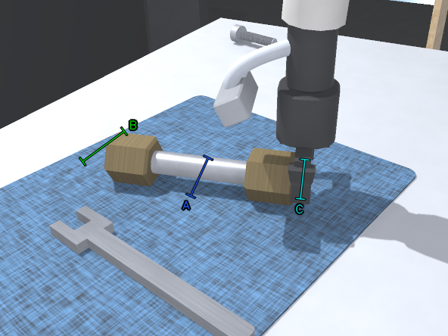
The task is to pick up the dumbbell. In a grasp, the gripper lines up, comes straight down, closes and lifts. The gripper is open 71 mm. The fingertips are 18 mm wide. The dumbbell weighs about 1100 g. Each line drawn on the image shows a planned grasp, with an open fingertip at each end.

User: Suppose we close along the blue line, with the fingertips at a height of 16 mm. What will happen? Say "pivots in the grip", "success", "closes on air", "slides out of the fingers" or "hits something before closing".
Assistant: success
